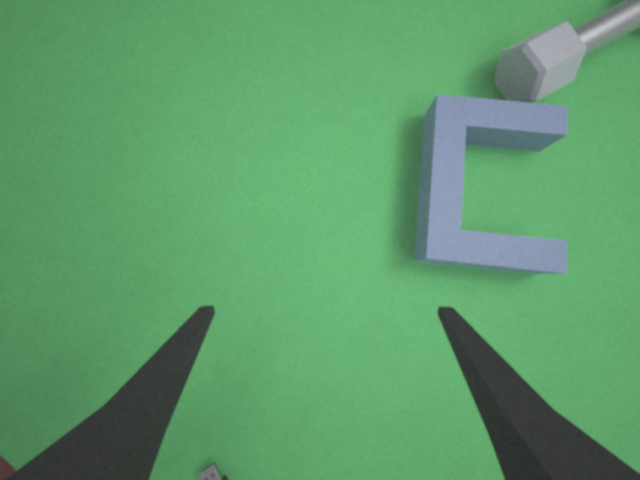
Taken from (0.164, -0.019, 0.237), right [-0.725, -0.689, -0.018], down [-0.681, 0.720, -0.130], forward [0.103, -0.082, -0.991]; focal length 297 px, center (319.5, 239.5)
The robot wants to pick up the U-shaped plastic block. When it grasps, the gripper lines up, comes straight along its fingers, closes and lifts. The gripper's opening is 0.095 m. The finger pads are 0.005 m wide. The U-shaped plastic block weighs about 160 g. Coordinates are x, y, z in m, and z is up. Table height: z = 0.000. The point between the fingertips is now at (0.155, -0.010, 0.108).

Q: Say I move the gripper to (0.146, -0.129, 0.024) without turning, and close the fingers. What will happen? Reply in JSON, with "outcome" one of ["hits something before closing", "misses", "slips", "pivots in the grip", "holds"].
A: {"outcome": "holds"}

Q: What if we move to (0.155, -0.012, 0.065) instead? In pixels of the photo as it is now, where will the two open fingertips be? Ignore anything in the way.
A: (245, 299) and (412, 299)

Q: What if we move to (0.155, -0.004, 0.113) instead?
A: (200, 320) and (434, 320)

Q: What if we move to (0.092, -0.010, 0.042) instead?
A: (322, 369) and (475, 370)

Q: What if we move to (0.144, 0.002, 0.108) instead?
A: (213, 348) and (440, 349)

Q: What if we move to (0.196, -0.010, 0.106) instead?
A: (153, 245) and (366, 244)

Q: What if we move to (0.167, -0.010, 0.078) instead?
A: (220, 288) and (399, 288)

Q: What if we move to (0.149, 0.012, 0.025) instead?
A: (241, 326) and (378, 327)
